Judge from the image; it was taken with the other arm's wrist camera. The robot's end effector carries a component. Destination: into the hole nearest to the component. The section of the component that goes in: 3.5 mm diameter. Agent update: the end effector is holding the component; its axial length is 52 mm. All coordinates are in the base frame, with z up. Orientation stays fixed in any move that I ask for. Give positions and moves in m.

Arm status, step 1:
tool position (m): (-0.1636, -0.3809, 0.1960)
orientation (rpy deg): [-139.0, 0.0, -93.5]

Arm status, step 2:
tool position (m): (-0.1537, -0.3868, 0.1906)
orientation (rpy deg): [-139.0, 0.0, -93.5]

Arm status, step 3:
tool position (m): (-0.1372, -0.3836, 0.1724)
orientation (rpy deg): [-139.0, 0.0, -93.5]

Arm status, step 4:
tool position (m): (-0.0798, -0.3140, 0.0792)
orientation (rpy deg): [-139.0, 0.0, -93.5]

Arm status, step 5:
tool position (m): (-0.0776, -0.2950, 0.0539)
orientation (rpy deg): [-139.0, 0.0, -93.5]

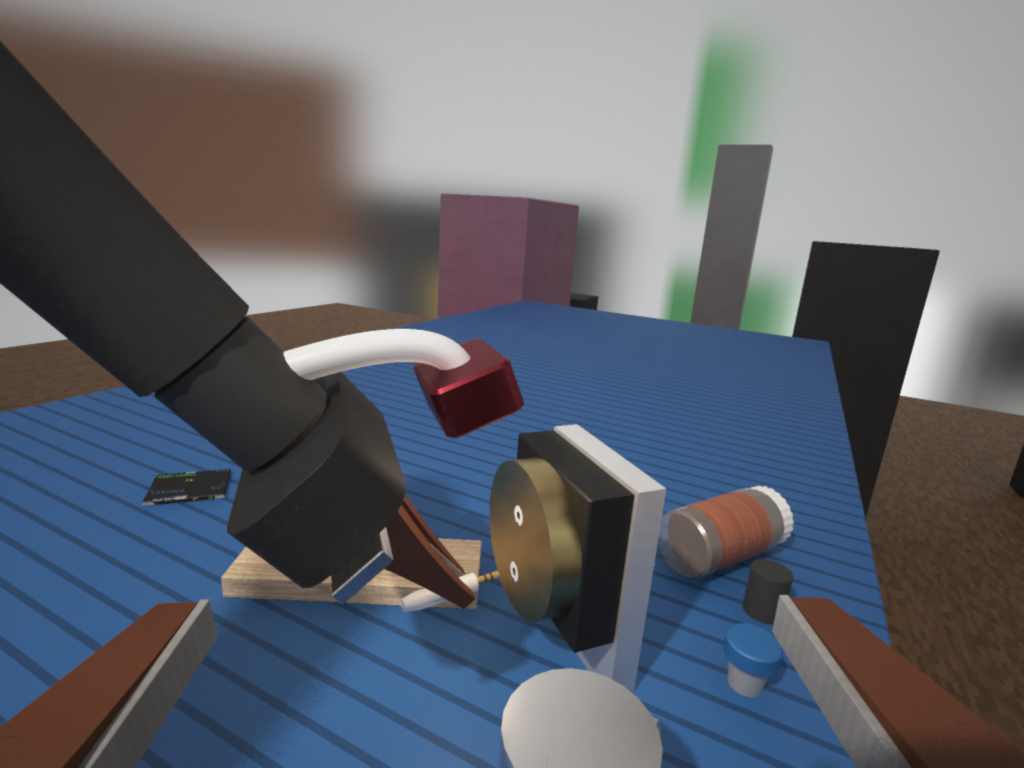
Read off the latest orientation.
[-139.0, 0.0, -93.5]
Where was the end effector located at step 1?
(-0.1636, -0.3809, 0.1960)
